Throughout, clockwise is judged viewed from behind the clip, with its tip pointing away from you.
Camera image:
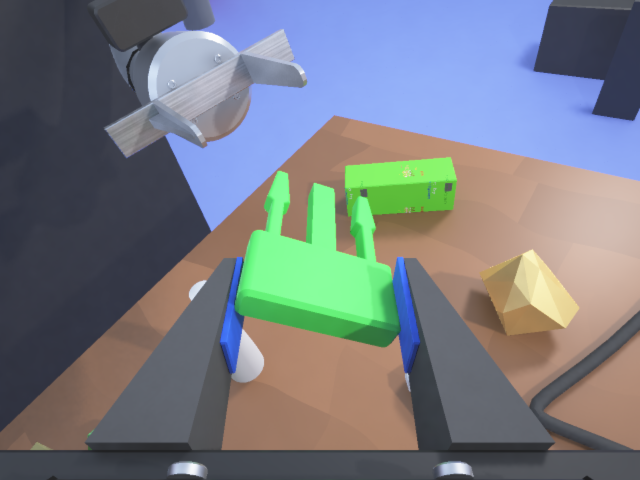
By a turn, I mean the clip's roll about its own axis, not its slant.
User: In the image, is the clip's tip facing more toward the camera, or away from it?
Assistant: away
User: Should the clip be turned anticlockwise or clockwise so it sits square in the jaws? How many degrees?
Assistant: anticlockwise, 20.0°
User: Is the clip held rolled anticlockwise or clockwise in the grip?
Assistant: clockwise
